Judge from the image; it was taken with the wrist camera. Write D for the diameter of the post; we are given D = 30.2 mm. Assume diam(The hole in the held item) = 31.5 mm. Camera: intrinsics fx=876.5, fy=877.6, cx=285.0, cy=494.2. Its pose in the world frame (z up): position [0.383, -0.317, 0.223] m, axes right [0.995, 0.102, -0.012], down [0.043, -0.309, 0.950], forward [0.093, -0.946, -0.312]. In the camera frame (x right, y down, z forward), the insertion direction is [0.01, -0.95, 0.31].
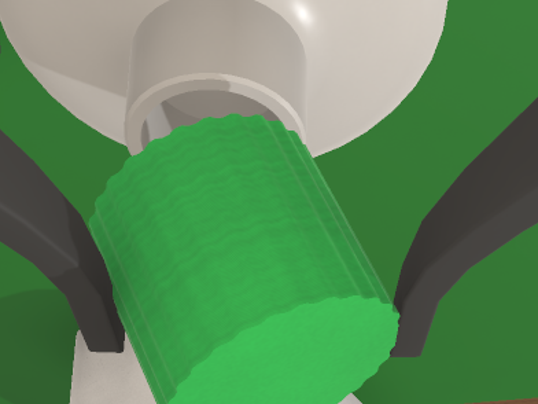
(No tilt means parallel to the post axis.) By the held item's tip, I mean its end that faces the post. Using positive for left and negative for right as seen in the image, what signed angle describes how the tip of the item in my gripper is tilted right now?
24.1°
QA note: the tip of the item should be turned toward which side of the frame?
Right
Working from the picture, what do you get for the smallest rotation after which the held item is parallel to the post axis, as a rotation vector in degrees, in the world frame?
[4, -24, 0]
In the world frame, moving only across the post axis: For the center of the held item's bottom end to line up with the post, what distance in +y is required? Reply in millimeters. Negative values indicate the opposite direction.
-5.2
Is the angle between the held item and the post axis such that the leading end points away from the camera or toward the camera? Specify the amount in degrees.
away, 4.6 deg
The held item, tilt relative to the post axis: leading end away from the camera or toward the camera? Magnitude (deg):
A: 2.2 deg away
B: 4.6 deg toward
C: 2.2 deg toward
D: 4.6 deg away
D
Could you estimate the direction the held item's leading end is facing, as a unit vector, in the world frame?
[-0.41, -0.07, -0.91]
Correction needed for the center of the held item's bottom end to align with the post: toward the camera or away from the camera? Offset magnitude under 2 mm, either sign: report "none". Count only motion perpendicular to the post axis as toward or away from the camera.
away
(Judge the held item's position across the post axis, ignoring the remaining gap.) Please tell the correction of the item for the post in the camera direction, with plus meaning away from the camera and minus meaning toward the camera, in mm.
+5.1 mm
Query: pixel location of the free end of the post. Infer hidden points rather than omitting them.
[215, 145]
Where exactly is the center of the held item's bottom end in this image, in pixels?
[202, 209]
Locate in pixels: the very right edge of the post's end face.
[301, 153]
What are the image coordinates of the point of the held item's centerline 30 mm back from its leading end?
[280, 368]
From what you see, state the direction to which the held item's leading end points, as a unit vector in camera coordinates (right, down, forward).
[-0.40, -0.86, 0.31]
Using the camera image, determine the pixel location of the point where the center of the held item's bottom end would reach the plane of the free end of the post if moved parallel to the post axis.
[207, 122]
